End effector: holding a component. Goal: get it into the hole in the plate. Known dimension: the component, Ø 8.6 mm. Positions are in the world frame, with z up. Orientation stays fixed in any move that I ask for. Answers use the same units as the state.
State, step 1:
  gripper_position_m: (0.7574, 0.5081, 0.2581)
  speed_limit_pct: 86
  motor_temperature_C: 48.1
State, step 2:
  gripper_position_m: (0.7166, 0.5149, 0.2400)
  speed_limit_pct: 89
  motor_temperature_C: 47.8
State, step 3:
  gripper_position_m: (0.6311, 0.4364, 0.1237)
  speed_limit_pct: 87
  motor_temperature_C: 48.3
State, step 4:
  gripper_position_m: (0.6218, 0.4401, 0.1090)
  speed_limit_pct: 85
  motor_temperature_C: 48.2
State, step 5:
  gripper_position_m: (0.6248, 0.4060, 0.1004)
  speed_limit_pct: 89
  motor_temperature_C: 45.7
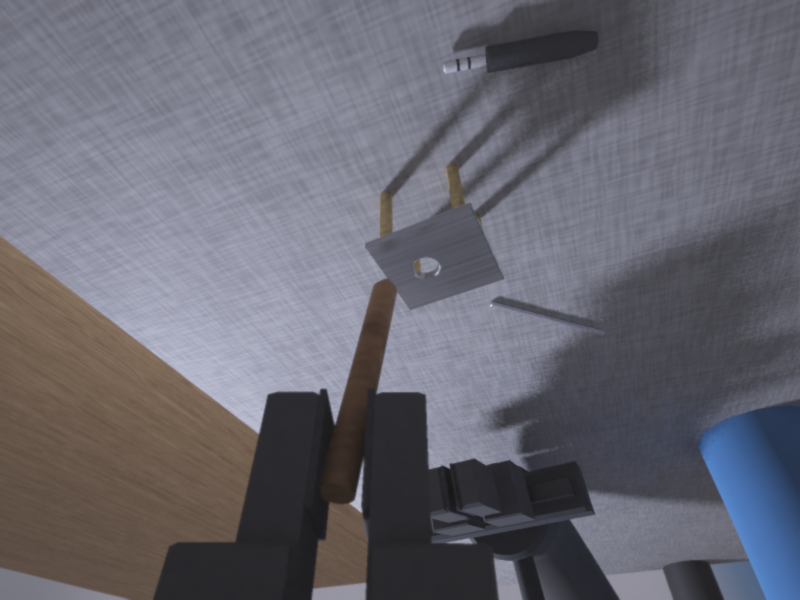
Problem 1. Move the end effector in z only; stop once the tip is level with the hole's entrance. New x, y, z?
(0.6248, 0.4060, 0.0912)
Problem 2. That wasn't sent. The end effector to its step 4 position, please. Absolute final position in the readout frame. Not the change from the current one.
(0.6218, 0.4401, 0.1090)
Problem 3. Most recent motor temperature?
45.7 C
